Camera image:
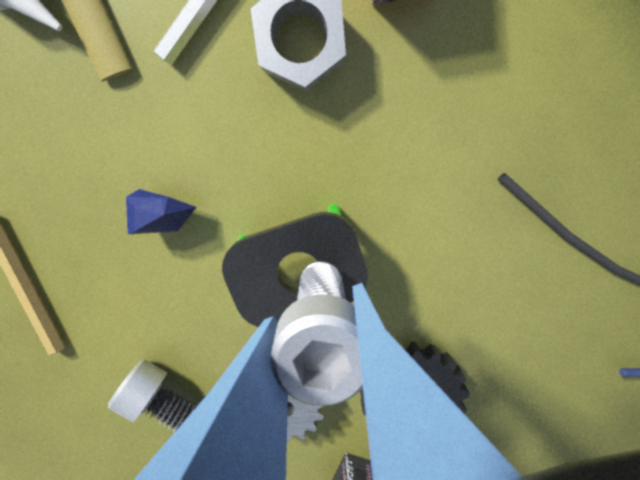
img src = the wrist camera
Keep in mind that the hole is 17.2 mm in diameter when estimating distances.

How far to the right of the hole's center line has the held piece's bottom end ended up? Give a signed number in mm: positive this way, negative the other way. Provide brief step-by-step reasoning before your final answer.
Leading end at [321, 281], hole at [299, 273]
Gap along the axis ≈ 5.6 mm
Pushed straight in, it lands at [320, 275]
Its miss has a component of 21.8 px right
Scale that way ≈ 2.58 px/mm
Offset = 21.8 / 2.58 = 8.4 mm
So: 8.4
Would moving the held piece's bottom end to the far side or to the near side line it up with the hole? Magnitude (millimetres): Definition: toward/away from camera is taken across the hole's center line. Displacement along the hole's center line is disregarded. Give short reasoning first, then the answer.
Leading end at [321, 281], hole at [299, 273]
Gap along the axis ≈ 5.6 mm
Pushed straight in, it lands at [320, 275]
Its miss has a component of 0.8 px to the far side
Scale that way ≈ 2.44 px/mm
Offset = 0.8 / 2.44 = 0.3 mm
So: 0.3 mm to the near side
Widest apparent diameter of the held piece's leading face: 39 px
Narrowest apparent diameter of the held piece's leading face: 36 px
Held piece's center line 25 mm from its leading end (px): [321, 310]
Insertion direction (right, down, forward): [0.00, -0.26, 0.97]
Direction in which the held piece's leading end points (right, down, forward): [0.00, -0.26, 0.97]
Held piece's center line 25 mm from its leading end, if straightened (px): [321, 310]
